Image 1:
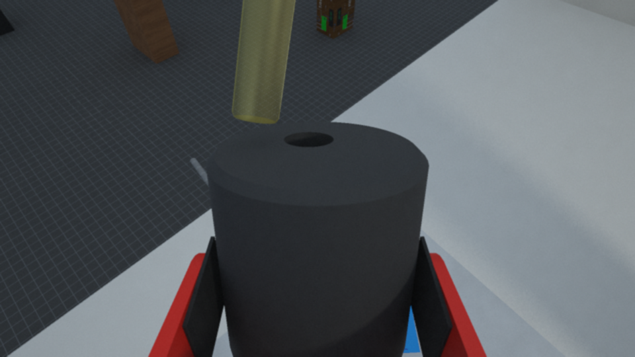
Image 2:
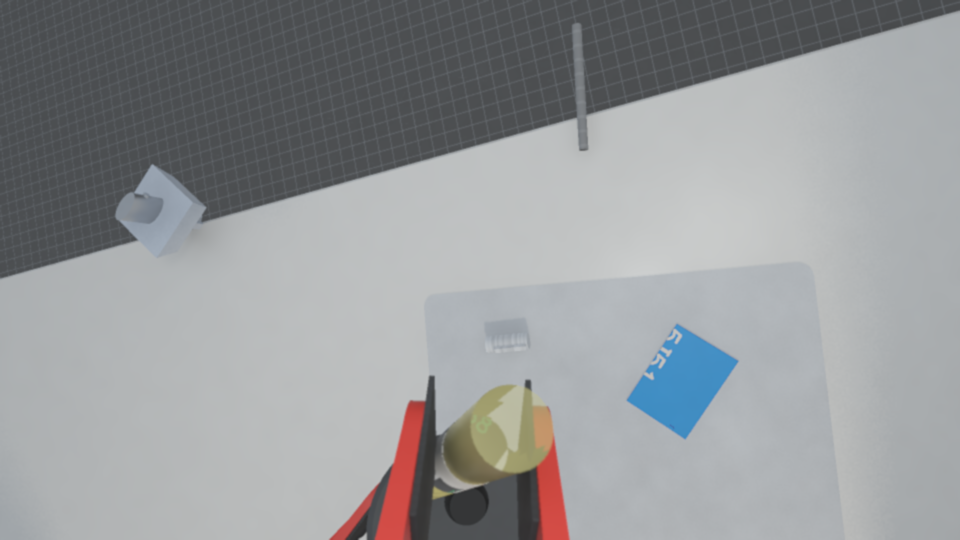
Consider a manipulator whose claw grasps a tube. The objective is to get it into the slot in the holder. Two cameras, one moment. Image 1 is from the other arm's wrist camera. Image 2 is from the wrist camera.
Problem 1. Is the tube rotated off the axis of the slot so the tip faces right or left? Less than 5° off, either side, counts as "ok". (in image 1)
Left
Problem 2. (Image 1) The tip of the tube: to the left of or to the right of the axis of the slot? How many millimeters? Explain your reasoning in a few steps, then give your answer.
Tip at (255, 119), slot at (308, 139)
Gap along the axis ≈ 5.6 mm
Pushed straight in, it lands at (256, 143)
Its miss has a component of 52.1 px left
Scale that way ≈ 4.34 px/mm
Offset = 52.1 / 4.34 = 12.0 mm
=> Left, 12.0 mm
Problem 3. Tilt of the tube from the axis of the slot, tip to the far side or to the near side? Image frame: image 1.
Near side
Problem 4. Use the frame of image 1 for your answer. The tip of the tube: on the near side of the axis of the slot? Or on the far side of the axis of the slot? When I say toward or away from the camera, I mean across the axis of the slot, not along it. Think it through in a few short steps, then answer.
Tip at (255, 119), slot at (308, 139)
Gap along the axis ≈ 5.6 mm
Pushed straight in, it lands at (256, 143)
Its miss has a component of 2.6 px to the near side
Scale that way ≈ 1.33 px/mm
Offset = 2.6 / 1.33 = 2.0 mm
=> Near side
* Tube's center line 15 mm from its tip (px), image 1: (263, 48)
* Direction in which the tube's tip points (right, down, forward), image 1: [-0.17, 0.95, 0.28]
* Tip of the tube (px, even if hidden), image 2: (422, 480)
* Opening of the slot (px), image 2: (466, 501)
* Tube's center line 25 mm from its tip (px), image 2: (437, 471)
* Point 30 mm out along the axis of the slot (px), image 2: (464, 494)
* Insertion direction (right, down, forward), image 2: [-0.01, 0.42, 0.91]
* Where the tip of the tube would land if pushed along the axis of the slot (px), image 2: (424, 481)
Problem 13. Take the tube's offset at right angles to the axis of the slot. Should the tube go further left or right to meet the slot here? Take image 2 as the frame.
right
